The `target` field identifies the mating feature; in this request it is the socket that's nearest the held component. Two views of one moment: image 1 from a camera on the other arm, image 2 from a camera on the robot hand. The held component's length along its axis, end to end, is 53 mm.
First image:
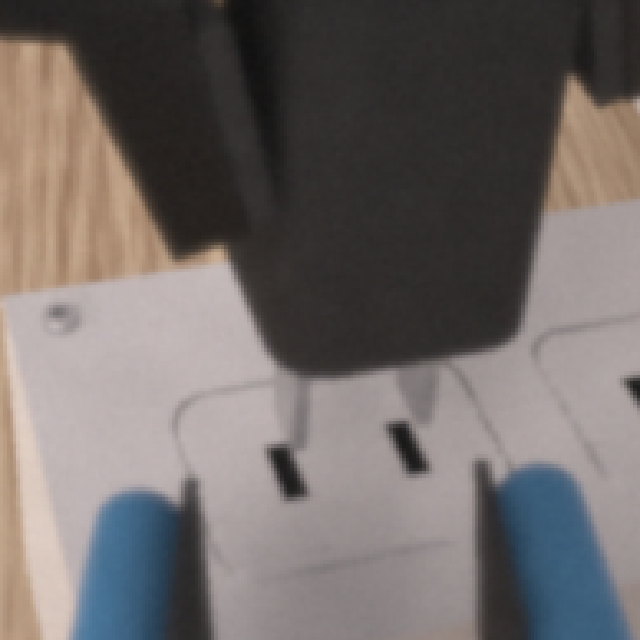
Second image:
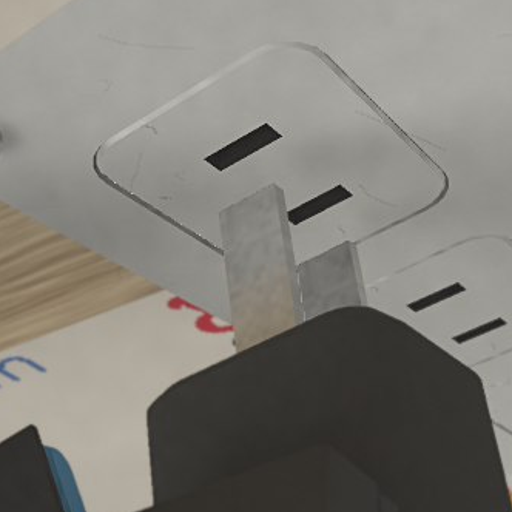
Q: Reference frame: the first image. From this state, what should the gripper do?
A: It's lined up and straight, so slide it straight in.
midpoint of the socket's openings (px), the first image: (347, 459)
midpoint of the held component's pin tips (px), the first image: (352, 417)
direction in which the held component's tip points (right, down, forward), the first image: [-0.07, 0.76, 0.65]
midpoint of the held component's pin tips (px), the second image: (289, 227)
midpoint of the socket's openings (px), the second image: (281, 178)
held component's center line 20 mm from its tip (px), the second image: (320, 415)
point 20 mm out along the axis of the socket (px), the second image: (311, 356)
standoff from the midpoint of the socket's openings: 6 mm
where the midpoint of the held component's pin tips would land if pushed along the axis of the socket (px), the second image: (281, 177)
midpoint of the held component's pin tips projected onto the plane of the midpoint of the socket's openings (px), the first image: (347, 459)
